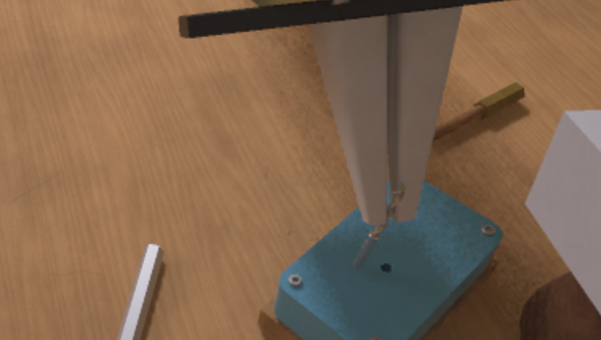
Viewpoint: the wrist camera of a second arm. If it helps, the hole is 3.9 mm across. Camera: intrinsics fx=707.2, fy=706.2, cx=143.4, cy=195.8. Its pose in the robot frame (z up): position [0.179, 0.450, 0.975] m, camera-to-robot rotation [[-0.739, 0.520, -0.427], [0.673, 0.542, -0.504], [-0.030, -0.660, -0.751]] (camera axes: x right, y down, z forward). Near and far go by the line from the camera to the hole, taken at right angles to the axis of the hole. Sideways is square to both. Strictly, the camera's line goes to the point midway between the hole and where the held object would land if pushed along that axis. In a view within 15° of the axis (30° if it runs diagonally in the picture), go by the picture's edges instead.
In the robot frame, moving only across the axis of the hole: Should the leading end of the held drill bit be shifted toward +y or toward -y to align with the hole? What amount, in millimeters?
7.0 mm +y
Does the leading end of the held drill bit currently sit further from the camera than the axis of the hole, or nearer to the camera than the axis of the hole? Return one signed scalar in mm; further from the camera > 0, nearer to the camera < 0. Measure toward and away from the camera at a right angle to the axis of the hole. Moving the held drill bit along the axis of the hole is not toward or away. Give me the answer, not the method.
-5.2
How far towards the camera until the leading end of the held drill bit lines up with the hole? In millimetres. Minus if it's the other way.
-5.2
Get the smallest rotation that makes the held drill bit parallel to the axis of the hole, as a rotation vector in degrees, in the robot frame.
[8, -6, 0]
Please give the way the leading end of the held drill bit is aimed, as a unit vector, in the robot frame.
[-0.10, -0.14, -0.98]
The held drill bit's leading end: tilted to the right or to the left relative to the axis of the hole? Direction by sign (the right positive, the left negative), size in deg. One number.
-6
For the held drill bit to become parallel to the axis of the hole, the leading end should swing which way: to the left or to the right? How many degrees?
6 degrees right
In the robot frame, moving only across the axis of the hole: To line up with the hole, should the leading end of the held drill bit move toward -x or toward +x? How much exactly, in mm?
8.2 mm -x
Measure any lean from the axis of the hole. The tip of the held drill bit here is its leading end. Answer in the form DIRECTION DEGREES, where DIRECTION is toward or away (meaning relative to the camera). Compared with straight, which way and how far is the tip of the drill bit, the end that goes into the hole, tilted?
away 8
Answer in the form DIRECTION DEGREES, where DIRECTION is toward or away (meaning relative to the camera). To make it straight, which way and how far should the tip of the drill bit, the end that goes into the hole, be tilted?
toward 8
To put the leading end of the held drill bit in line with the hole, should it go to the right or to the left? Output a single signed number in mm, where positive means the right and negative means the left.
9.4
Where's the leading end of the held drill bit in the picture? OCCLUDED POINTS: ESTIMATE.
[357, 265]
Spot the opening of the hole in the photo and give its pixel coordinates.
[387, 267]
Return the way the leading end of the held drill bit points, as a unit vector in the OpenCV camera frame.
[0.01, 0.52, 0.86]
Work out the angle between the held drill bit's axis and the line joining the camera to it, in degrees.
30
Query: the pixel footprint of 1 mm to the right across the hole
3.1
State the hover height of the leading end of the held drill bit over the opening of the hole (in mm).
2.1
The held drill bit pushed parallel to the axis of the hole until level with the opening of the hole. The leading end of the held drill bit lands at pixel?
[356, 269]
